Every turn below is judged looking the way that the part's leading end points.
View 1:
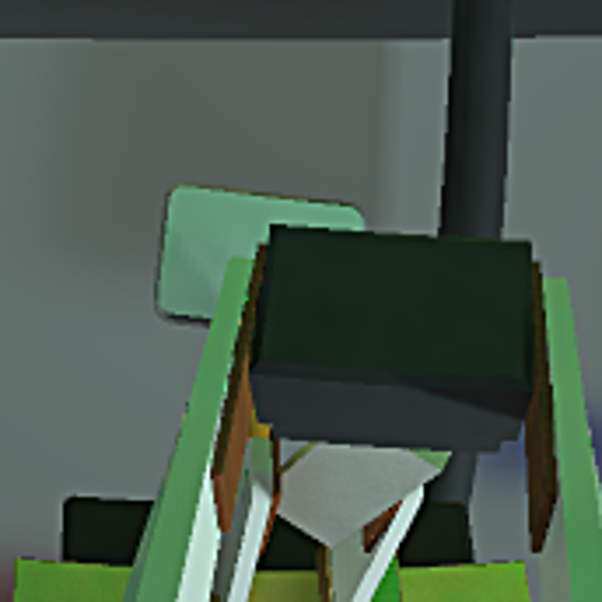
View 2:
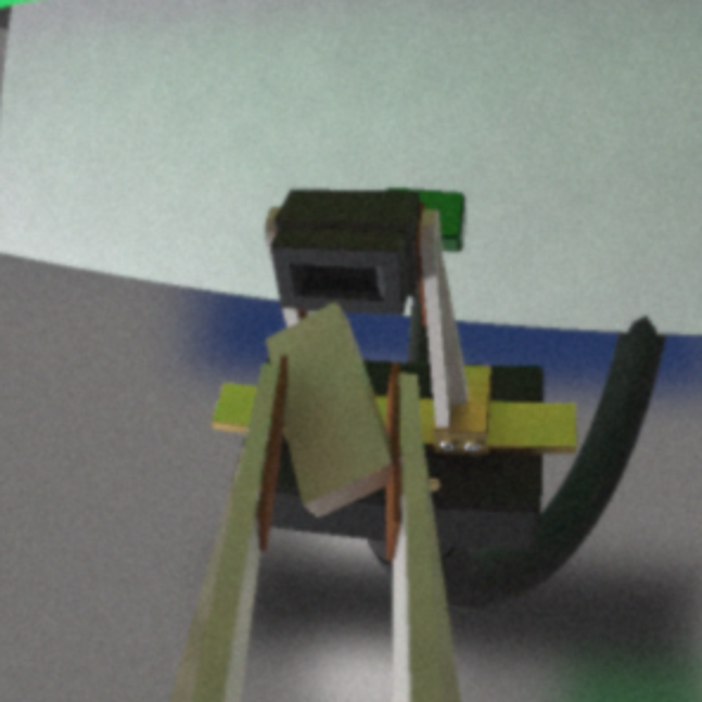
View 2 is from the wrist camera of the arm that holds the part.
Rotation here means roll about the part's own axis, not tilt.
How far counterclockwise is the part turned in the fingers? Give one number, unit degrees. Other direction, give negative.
31
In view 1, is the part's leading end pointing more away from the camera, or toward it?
Toward
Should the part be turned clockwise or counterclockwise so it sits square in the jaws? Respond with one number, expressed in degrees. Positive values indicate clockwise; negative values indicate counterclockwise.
31
